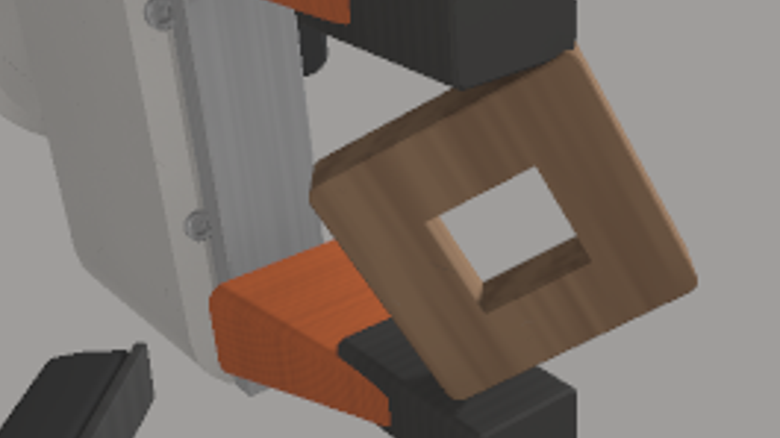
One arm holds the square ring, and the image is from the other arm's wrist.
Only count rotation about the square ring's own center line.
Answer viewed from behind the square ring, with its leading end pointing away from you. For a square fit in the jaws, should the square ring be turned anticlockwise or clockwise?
Anticlockwise
